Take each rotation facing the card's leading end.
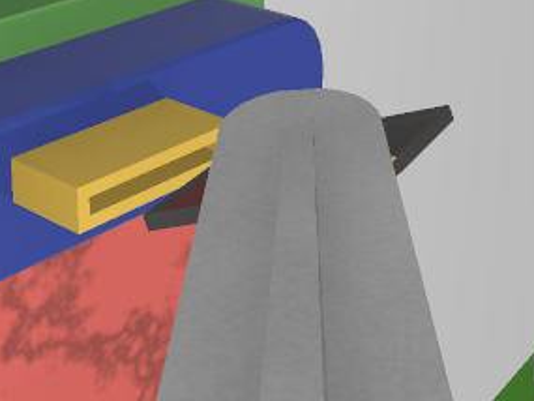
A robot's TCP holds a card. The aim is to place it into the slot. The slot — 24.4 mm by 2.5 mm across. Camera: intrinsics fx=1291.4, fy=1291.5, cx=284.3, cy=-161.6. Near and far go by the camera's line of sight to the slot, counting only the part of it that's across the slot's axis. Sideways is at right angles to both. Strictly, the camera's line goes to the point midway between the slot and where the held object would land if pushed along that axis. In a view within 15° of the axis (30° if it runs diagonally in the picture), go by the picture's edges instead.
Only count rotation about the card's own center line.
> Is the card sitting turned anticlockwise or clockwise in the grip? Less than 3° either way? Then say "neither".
anticlockwise
